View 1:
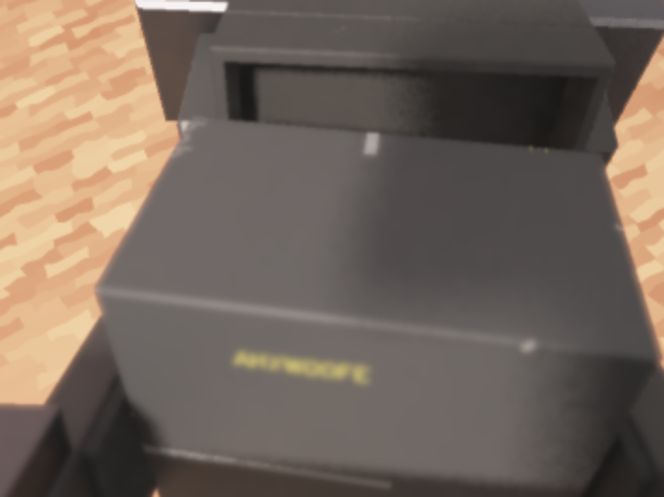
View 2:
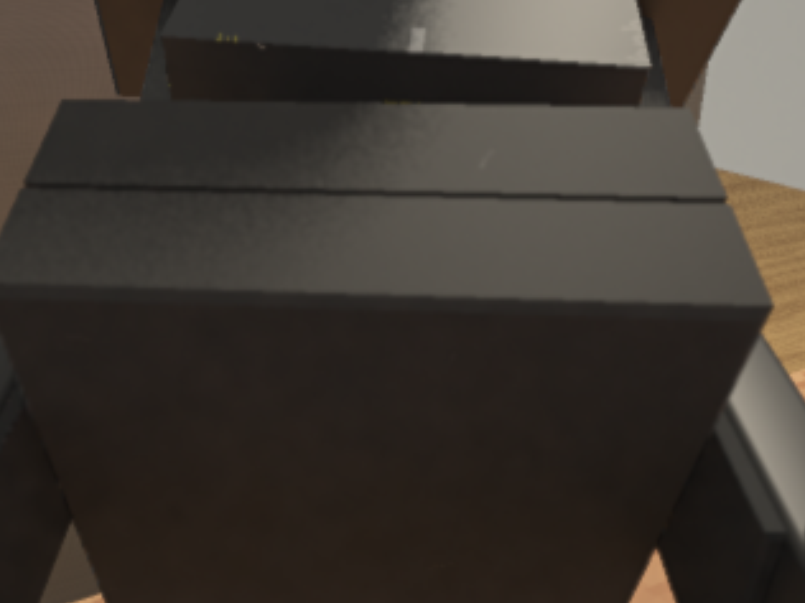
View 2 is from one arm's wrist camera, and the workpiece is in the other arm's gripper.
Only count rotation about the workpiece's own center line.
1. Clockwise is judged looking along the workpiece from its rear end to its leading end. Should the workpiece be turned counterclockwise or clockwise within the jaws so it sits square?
counterclockwise
